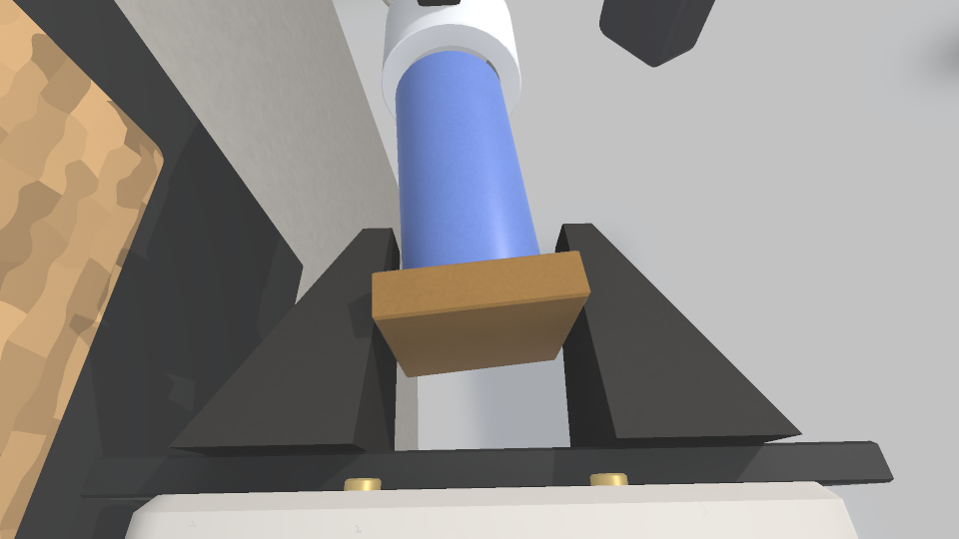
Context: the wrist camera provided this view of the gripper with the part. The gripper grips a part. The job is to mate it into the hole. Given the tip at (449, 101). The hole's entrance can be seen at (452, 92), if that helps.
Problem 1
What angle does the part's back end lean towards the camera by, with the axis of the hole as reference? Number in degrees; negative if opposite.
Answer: 0

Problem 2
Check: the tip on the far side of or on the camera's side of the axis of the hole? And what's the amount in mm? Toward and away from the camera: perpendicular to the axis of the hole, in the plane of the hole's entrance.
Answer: Camera's side, 7 mm

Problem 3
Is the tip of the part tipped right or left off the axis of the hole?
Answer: Left

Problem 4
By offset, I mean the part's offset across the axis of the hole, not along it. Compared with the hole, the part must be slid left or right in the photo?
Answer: Right

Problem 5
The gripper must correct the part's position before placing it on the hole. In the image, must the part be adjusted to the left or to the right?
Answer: To the right
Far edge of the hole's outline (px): (453, 130)
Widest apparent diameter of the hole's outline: 98 px
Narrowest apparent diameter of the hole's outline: 85 px
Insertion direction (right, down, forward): [-0.05, -0.87, 0.49]
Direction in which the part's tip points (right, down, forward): [-0.12, -0.86, 0.49]
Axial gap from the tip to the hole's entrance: 13 mm
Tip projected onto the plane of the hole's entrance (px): (448, 74)
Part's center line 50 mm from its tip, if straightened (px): (455, 241)
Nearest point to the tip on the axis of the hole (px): (453, 119)
